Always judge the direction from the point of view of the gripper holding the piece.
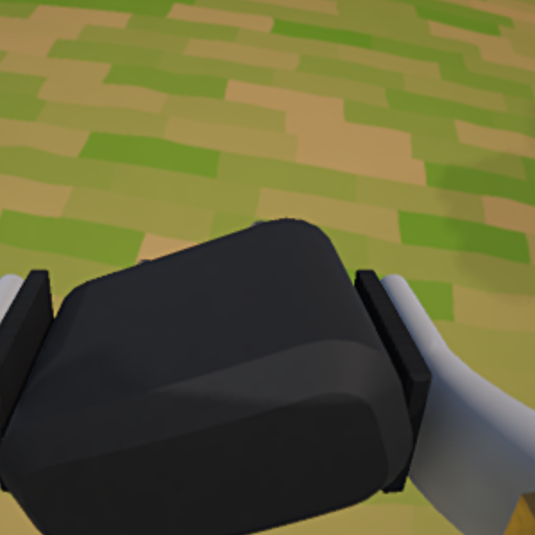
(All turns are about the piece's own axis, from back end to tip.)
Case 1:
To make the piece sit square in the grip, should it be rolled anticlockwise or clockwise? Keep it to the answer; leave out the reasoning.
Clockwise

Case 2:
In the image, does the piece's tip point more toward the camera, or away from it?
Away
